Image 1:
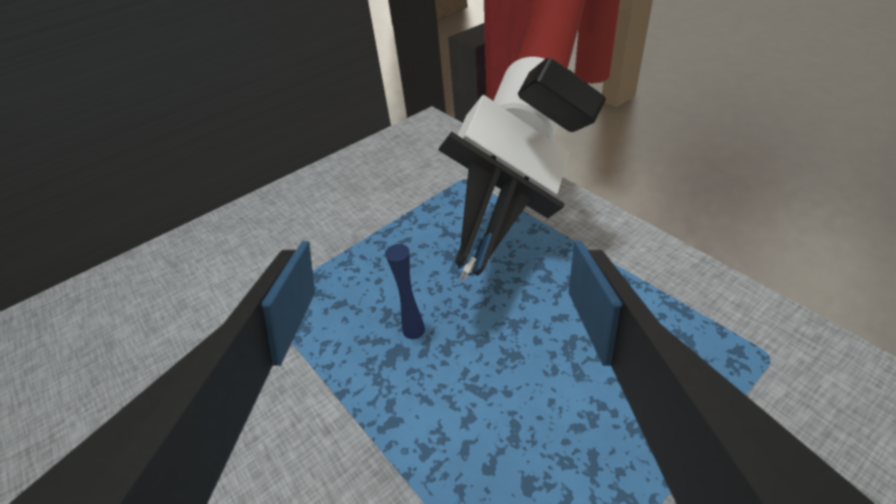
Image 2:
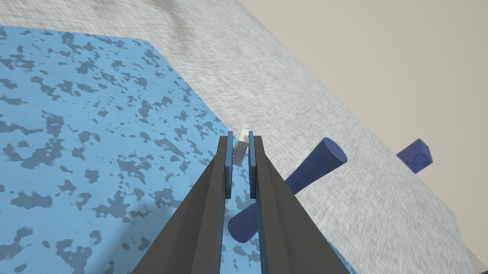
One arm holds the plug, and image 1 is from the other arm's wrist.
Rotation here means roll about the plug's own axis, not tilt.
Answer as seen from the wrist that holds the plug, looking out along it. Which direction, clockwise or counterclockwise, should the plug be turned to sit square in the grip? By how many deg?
counterclockwise, 16°
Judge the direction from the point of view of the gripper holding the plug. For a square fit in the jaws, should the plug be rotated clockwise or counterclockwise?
counterclockwise
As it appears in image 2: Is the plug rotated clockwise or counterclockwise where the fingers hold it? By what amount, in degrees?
clockwise, 16°
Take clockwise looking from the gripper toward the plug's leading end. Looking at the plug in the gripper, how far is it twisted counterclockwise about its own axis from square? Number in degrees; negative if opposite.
-16
